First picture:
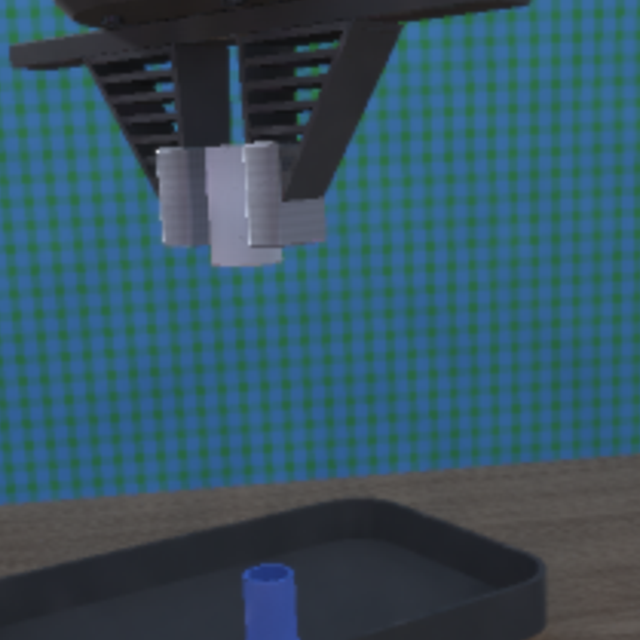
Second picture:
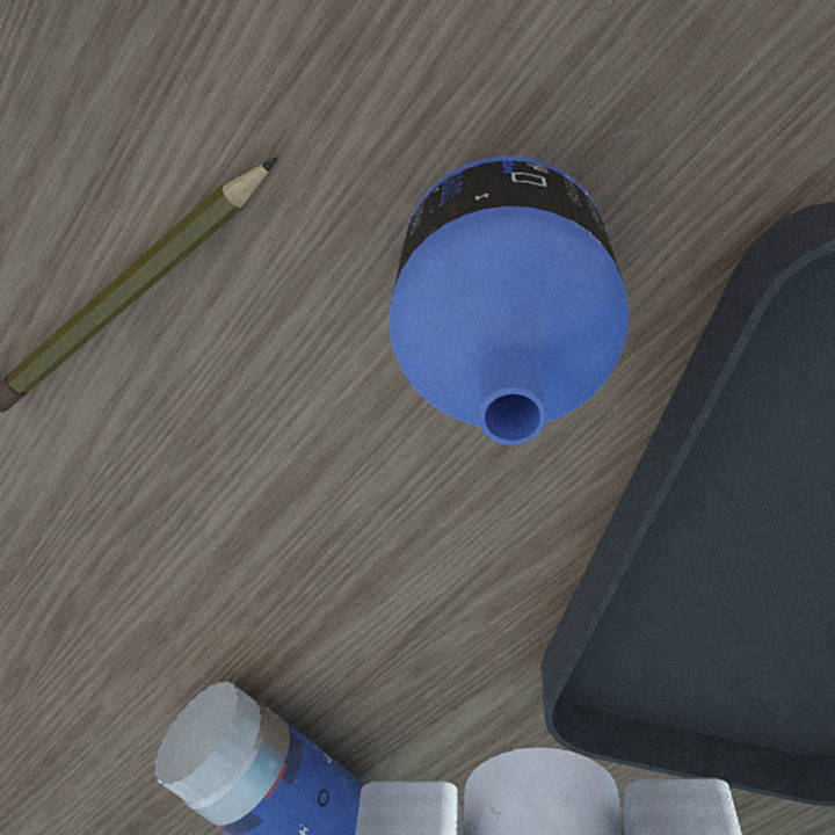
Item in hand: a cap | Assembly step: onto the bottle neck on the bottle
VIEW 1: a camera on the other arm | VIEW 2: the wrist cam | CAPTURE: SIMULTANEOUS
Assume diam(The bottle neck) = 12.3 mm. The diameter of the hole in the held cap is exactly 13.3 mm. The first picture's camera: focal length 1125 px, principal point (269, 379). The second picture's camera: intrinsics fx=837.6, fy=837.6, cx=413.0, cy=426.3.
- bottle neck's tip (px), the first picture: (268, 573)
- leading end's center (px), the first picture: (247, 263)
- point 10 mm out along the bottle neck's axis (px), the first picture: (266, 533)
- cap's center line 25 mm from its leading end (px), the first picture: (241, 151)
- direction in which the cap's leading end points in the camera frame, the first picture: [0.05, 0.98, 0.19]
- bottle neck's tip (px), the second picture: (512, 417)
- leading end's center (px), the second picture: (540, 792)
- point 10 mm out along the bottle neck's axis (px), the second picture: (514, 449)
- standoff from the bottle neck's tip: 7.4 cm
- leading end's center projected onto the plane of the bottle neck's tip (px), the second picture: (516, 414)
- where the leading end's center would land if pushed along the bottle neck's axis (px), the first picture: (264, 573)
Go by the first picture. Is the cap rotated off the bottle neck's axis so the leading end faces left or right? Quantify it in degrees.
0 degrees
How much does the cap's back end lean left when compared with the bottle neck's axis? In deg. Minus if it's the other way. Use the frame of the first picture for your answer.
0
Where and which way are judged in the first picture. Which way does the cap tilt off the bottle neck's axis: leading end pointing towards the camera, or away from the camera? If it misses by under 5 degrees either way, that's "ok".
ok
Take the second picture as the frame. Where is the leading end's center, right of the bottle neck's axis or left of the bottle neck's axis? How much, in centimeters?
right, 0.1 cm
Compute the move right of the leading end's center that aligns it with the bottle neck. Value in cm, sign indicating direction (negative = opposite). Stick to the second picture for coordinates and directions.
-0.1
